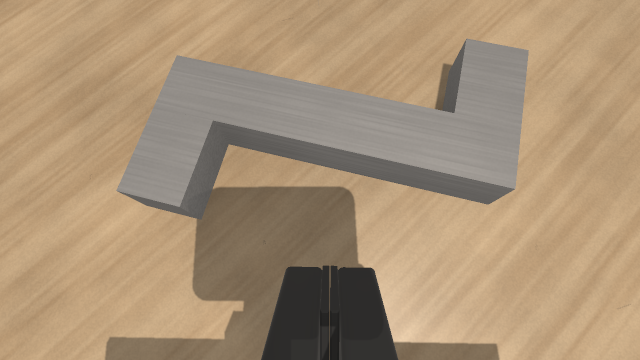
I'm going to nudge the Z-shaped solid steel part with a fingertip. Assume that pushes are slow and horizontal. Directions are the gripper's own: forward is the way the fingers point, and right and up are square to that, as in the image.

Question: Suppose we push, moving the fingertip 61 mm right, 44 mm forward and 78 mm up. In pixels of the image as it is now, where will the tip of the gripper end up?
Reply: [483, 61]

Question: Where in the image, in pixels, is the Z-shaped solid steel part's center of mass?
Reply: [332, 130]

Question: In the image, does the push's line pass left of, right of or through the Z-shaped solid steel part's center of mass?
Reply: Right of it

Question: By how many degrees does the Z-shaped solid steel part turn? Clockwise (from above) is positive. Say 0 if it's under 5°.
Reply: -37

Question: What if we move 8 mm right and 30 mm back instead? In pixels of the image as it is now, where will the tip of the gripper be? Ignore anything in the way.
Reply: [362, 357]

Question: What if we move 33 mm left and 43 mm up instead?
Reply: [223, 163]
